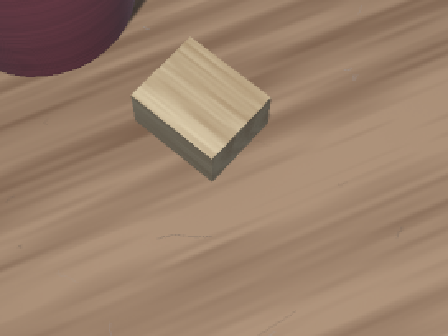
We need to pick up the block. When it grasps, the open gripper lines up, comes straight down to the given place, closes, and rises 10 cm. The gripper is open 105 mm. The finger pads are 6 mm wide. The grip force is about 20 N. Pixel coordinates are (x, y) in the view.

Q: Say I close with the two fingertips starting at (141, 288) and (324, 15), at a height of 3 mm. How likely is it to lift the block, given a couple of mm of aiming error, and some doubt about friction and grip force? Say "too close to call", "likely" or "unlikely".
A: too close to call
